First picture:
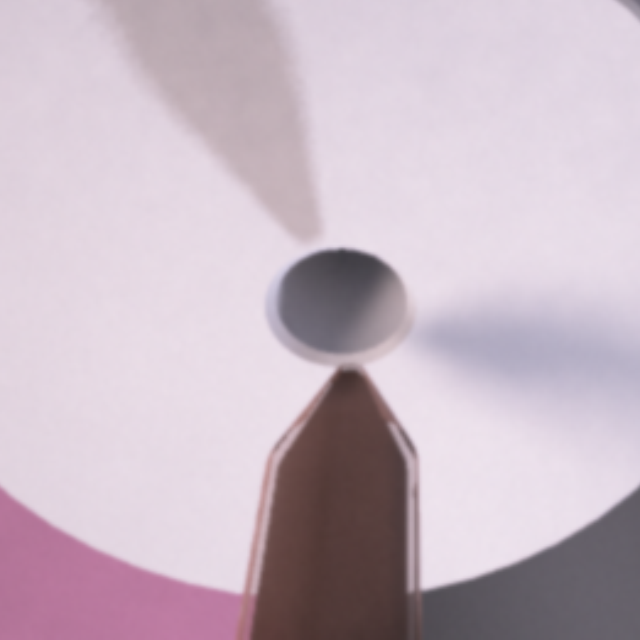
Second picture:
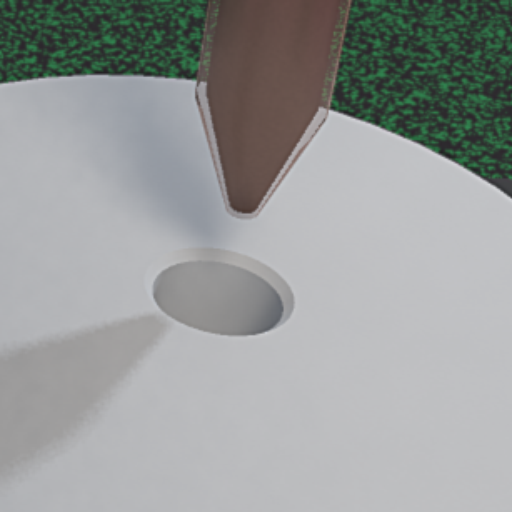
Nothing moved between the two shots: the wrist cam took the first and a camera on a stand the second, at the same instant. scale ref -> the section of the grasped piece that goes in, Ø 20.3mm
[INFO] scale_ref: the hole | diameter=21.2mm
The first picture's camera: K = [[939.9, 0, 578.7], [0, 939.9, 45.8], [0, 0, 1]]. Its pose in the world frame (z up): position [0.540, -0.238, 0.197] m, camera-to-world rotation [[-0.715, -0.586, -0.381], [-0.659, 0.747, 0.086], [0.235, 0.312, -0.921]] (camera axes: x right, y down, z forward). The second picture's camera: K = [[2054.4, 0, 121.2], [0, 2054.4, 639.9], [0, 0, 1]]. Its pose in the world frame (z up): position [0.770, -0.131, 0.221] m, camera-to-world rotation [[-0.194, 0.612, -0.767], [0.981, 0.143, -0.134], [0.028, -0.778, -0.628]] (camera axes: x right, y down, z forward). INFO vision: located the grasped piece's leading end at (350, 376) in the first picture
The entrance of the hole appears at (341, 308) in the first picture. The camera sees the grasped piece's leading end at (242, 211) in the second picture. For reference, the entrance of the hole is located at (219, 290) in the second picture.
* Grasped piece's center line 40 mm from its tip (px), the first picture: (331, 622)
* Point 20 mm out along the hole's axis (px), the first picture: (322, 396)
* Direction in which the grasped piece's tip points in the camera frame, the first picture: [-0.17, -0.38, 0.91]
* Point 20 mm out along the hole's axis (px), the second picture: (243, 180)
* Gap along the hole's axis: 12.3 mm
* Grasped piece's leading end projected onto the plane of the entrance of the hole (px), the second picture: (227, 277)
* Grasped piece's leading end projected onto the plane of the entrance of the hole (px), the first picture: (359, 323)
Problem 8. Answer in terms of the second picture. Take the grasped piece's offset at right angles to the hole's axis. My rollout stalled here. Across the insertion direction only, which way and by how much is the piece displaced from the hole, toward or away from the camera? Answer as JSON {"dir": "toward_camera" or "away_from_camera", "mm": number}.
{"dir": "away_from_camera", "mm": 4.2}
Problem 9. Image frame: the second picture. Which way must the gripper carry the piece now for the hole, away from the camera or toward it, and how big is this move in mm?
Toward the camera, 4.2 mm.
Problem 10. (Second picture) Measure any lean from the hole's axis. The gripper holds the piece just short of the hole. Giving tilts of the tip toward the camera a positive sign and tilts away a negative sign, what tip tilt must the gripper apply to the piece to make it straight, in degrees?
-3°
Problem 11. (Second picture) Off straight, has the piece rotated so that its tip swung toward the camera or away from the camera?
Toward the camera
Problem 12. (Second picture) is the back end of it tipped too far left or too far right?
left
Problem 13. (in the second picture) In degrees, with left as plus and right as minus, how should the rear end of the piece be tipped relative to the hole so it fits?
-2°
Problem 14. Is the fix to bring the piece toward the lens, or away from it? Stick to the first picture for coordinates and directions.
Toward the lens, 2.6 mm.
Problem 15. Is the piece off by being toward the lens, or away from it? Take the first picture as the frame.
Away from the lens, 2.6 mm.
